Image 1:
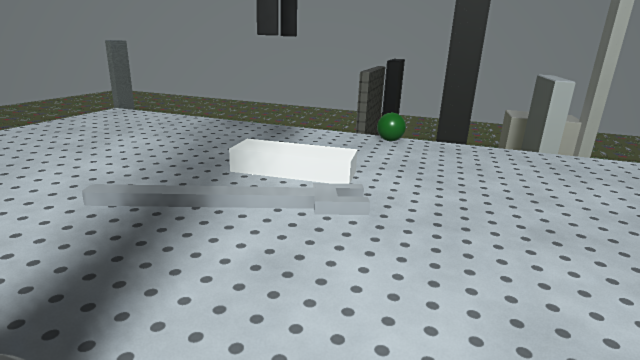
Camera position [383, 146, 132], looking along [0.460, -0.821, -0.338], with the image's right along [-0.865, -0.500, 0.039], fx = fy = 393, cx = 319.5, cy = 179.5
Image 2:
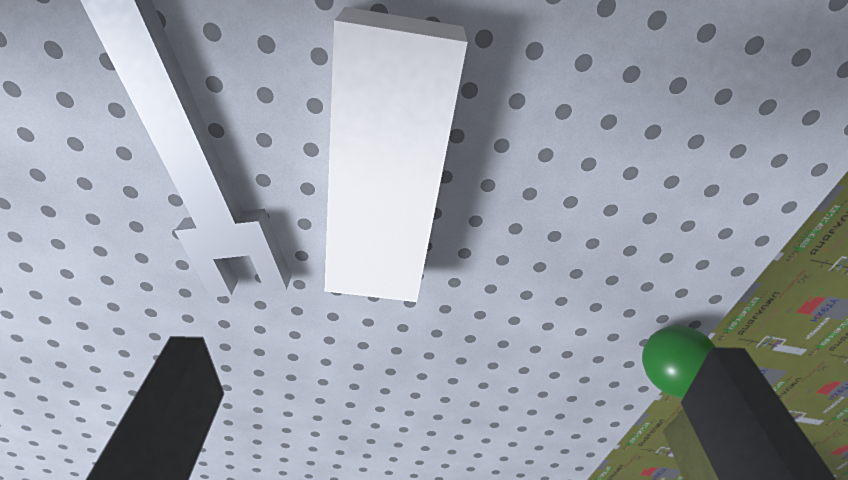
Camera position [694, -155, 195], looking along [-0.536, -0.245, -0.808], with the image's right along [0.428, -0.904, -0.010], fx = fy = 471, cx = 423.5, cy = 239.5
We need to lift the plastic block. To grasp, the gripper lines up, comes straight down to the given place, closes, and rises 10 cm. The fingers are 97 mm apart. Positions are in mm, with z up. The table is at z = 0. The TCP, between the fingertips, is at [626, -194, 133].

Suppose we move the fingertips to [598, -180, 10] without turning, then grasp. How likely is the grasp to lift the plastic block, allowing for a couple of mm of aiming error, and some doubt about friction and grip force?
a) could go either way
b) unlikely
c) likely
c

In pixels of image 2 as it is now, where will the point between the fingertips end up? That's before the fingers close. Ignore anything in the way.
[385, 170]
